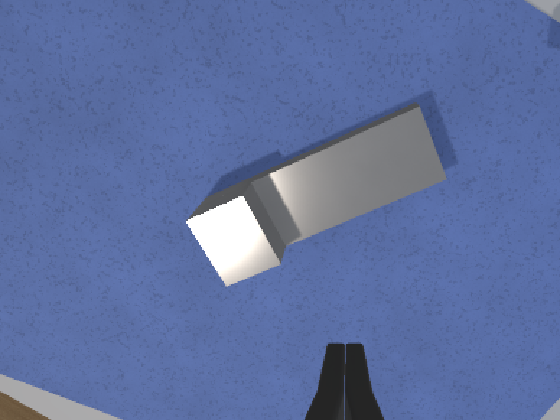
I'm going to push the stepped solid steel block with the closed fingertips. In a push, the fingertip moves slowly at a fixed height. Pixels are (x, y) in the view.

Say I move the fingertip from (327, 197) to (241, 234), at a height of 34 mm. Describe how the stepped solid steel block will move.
It slides along with almost no turn.
